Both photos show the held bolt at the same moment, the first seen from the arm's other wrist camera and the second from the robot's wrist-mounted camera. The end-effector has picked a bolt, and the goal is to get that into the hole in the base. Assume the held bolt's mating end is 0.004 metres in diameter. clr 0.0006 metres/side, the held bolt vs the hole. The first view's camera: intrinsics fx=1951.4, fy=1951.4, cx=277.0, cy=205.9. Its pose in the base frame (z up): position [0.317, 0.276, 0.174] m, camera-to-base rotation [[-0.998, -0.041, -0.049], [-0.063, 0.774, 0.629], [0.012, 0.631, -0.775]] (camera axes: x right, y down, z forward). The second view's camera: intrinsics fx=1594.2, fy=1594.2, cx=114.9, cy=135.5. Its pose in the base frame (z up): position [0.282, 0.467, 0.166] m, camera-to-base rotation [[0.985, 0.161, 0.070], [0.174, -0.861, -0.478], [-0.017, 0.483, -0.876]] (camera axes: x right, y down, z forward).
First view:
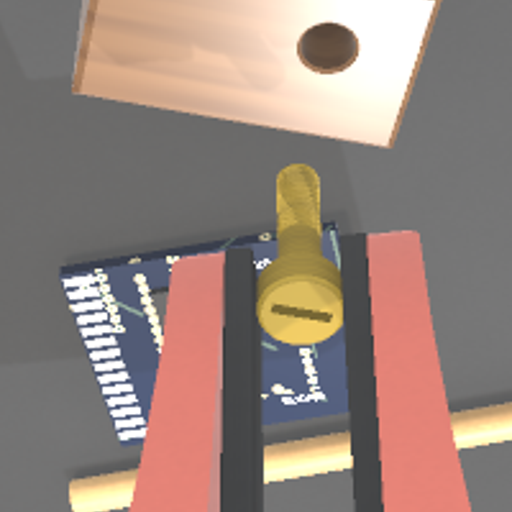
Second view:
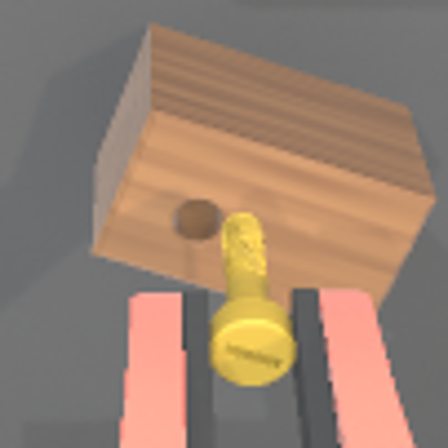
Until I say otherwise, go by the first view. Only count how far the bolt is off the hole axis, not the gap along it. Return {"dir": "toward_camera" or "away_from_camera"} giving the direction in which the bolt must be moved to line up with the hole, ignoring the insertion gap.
{"dir": "toward_camera"}

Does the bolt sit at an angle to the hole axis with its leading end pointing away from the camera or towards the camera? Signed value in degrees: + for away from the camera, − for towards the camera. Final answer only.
2.9

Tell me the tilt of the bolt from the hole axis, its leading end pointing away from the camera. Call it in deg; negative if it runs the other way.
2.9
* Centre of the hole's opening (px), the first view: (328, 48)
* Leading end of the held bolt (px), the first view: (297, 180)
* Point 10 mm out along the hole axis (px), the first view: (331, 111)
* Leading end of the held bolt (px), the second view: (242, 228)
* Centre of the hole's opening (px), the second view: (198, 222)
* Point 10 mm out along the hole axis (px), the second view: (200, 275)
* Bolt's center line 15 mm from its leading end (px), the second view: (250, 324)
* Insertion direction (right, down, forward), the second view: [0.02, -0.48, 0.88]
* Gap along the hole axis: 11.4 mm
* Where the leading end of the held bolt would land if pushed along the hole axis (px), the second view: (236, 170)
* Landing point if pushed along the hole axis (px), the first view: (295, 106)

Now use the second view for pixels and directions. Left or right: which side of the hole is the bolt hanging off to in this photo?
right

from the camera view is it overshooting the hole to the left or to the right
to the right
